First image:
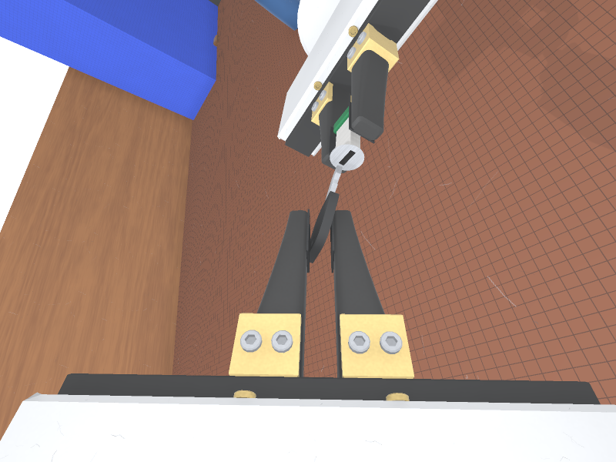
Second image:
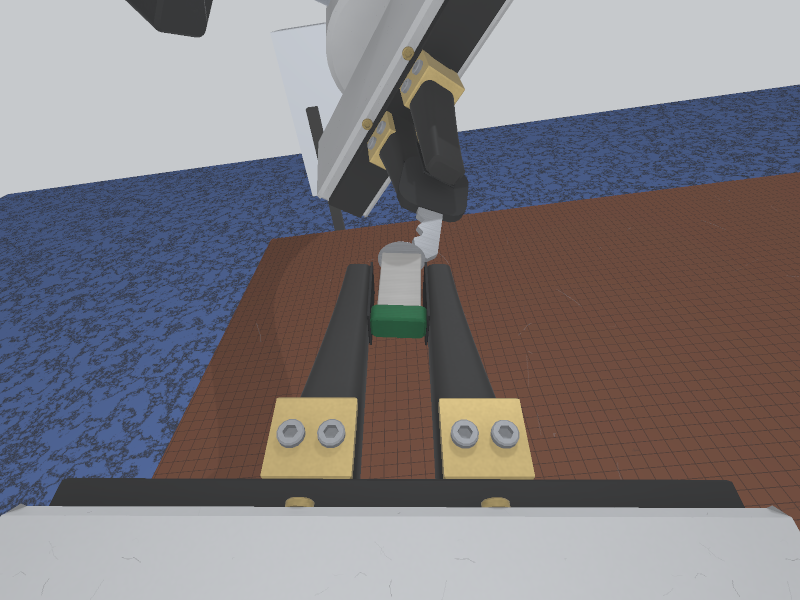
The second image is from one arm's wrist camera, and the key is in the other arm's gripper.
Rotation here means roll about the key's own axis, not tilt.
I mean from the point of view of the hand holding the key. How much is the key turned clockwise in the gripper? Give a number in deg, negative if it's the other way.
16
